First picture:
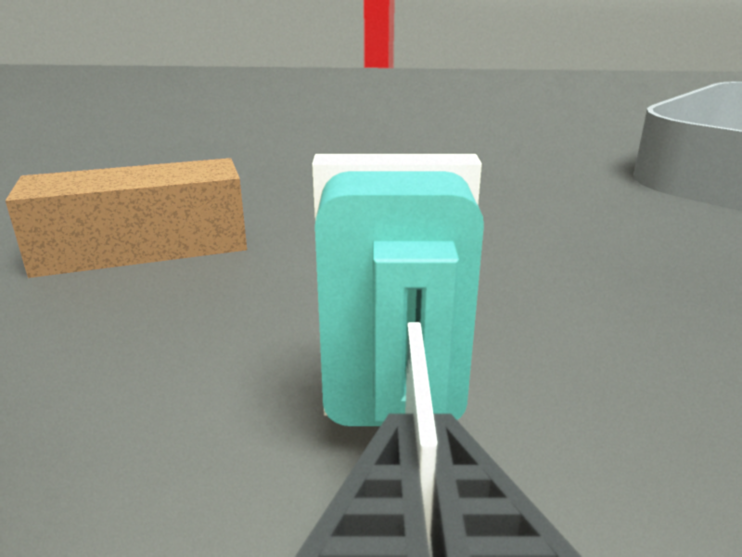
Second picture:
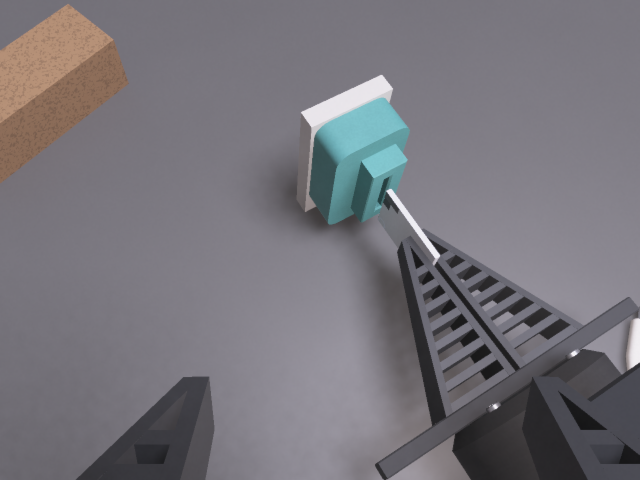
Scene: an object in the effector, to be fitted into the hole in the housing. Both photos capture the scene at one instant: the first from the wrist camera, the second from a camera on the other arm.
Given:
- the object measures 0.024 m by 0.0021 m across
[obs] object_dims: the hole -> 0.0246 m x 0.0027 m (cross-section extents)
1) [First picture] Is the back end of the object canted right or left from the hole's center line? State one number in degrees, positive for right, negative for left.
0
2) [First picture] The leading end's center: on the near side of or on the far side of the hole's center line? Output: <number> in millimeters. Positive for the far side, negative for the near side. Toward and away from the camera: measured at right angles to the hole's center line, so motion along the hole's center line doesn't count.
5.2
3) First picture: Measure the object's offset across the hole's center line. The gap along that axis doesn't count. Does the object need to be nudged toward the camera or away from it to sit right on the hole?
Toward it
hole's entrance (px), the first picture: (412, 347)
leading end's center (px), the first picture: (411, 375)
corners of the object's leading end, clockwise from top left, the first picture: (408, 322), (419, 322), (415, 424), (404, 424)
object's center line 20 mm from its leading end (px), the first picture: (419, 448)
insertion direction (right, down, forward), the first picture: [0.00, -0.46, 0.89]
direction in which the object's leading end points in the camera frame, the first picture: [0.00, -0.46, 0.89]
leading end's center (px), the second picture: (383, 204)
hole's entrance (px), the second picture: (383, 193)
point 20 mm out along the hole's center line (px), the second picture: (412, 234)
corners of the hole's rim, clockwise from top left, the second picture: (385, 179), (391, 176), (381, 206), (375, 209)
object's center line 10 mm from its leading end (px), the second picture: (397, 224)
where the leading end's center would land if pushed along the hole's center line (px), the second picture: (380, 200)
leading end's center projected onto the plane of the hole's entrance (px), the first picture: (411, 369)
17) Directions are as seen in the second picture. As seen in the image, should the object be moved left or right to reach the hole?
Right
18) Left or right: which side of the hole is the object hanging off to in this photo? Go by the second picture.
left
